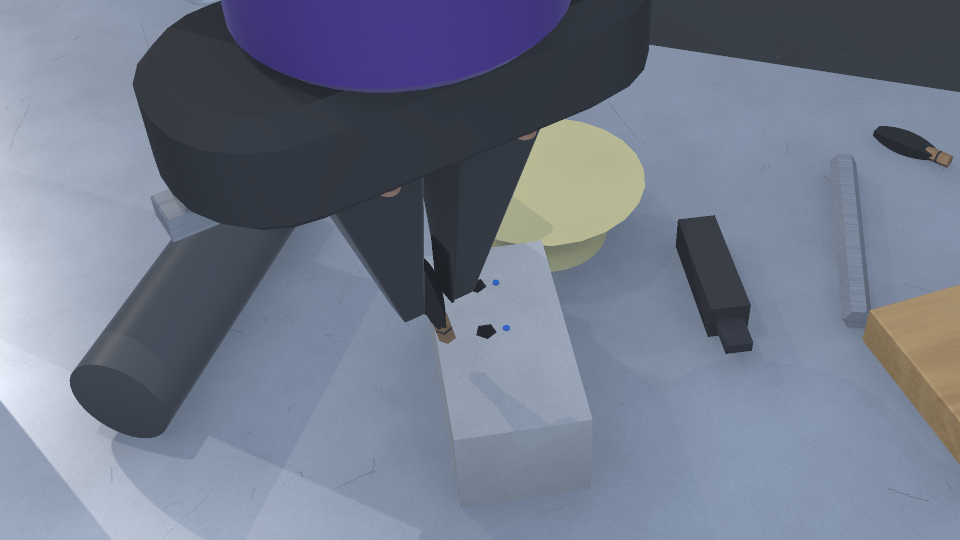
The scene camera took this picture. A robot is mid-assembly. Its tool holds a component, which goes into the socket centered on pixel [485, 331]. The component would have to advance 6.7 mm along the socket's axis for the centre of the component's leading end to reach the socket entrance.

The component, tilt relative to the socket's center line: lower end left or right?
Right

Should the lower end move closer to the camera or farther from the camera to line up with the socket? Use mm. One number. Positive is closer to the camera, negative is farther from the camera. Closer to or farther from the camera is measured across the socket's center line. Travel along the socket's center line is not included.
-7.7

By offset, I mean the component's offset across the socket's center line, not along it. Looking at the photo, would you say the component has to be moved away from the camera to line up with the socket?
Yes

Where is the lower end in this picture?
[447, 337]

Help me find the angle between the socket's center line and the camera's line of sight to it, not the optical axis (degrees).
44

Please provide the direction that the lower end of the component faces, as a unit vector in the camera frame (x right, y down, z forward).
[0.23, 0.69, 0.68]

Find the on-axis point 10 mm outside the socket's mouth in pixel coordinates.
[484, 305]
